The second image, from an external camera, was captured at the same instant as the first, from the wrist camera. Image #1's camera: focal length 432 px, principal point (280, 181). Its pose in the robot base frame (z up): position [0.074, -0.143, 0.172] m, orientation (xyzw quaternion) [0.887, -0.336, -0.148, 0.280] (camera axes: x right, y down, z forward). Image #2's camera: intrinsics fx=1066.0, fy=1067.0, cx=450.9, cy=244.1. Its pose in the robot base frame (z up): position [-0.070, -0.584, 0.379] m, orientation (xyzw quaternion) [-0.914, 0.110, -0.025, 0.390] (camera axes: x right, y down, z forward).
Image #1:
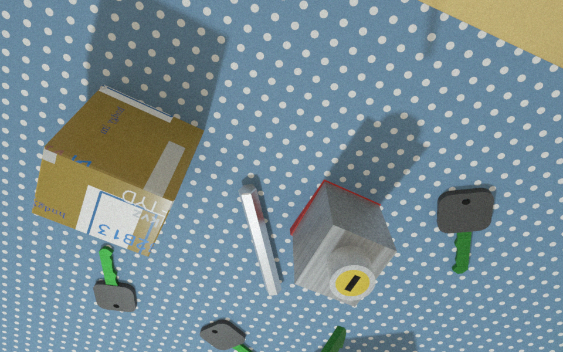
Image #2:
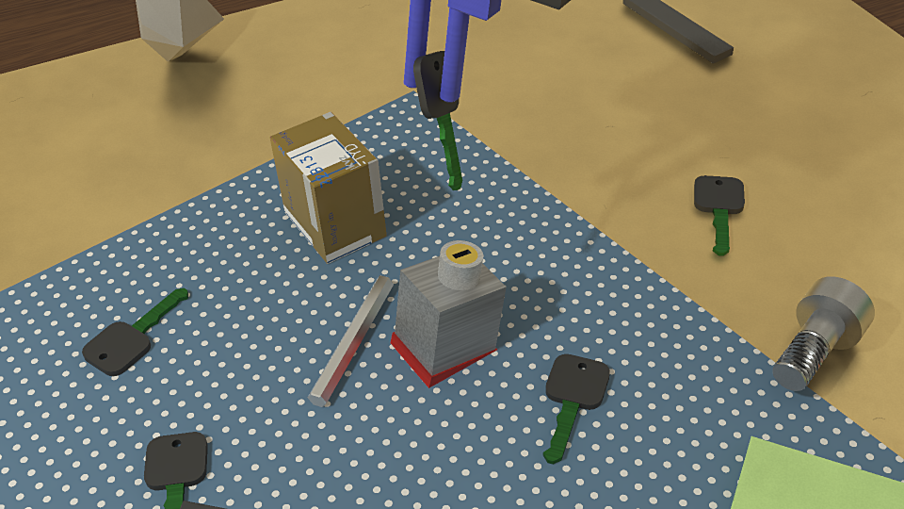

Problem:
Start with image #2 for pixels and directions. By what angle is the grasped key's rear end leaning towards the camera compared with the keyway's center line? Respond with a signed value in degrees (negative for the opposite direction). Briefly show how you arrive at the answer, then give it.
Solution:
If it were straight, the grasped key would be seen about 55° from end-on
It's seen about 79° from end-on
Its rear end leans 79 - 55 = 24° further from the camera, so its tip points nearer to the camera
Final answer: -24

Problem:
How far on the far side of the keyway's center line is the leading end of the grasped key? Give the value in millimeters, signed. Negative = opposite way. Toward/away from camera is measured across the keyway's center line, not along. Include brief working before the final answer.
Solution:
Image #2: tip at (456, 189), keyway at (461, 254)
Image #1: tip at (342, 332), keyway at (352, 283)
Let g be the gap along the axis, d the offset away from image #2's camera, and s the offset to the right in image #2
s ≈ -5.7 mm
In image #2 it looks 26.6 mm out along the axis: 0.78 g + 0.63 d = 26.6
In image #1 it looks 15.5 mm out along the axis: 0.67 g - 0.73 d - 0.14 s = 15.5
Solving: g = 28.9 mm, d = 6.4 mm
Final answer: +6.4

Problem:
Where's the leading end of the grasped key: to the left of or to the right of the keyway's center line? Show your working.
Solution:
Tip at (456, 189), keyway at (461, 254)
Gap along the axis ≈ 29.0 mm
Pushed straight in, it lands at (450, 243)
Its miss has a component of 13.0 px to the left
Scale that way ≈ 2.29 px/mm
Offset = 13.0 / 2.29 = 5.7 mm
Final answer: left

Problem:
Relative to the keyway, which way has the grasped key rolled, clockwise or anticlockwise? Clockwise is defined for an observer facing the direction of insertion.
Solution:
anticlockwise

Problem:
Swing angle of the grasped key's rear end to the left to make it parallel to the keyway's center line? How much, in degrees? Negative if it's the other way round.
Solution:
-18
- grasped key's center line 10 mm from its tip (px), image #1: (333, 348)
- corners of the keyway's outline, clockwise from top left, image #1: (354, 274), (361, 277), (350, 291), (344, 289)
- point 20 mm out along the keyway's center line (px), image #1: (360, 320)
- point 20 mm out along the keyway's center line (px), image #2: (466, 217)
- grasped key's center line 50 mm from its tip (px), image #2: (434, 72)
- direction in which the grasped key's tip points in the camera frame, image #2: [0.19, 0.95, 0.24]
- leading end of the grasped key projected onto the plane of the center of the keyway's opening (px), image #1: (333, 276)

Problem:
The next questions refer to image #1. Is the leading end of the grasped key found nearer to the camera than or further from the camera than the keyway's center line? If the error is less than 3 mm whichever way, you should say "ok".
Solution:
nearer

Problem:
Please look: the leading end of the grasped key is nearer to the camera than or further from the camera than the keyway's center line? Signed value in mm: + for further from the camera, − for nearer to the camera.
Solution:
-5.1
